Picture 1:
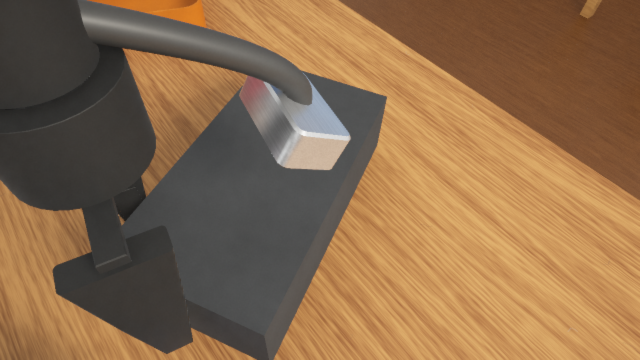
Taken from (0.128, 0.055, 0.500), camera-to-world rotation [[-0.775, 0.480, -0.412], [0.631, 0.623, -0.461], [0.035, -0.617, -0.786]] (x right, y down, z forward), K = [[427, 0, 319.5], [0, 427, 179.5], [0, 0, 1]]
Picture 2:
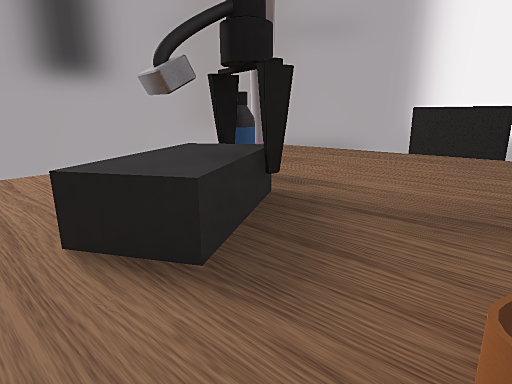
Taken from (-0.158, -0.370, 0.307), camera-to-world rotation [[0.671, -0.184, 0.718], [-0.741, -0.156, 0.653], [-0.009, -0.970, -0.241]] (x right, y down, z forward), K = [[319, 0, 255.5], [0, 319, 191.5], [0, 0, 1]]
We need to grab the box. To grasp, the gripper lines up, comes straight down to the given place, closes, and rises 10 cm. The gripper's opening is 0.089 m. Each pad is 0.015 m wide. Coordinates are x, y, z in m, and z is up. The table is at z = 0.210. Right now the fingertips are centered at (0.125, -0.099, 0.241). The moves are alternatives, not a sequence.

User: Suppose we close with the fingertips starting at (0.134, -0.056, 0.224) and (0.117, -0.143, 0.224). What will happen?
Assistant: It slips out as the fingers close.

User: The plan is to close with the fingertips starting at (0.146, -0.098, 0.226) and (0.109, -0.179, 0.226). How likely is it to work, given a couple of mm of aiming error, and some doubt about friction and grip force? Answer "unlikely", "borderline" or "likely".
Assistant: unlikely
